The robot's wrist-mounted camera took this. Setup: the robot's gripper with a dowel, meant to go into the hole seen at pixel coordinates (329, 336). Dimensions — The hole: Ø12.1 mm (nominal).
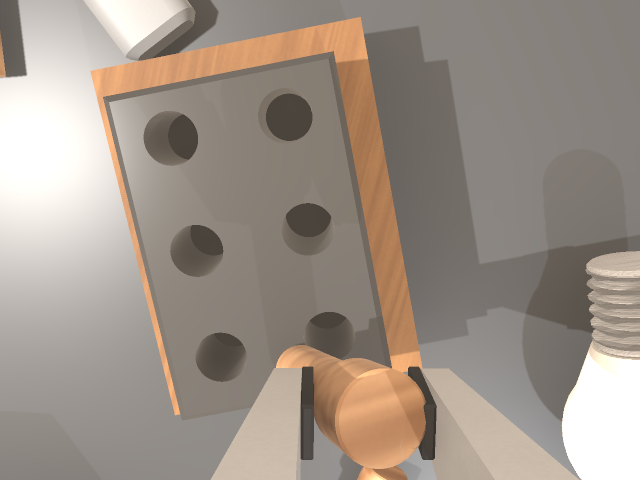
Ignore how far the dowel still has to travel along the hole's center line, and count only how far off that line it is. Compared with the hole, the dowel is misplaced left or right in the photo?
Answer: Left
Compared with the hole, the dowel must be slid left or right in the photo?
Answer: Right
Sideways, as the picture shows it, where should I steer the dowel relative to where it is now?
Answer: Further right
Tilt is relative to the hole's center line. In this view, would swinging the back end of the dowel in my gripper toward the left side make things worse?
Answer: No
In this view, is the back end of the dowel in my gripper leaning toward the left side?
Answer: No
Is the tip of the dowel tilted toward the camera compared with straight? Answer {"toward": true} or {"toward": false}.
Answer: {"toward": false}
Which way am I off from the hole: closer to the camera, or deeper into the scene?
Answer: Deeper into the scene.
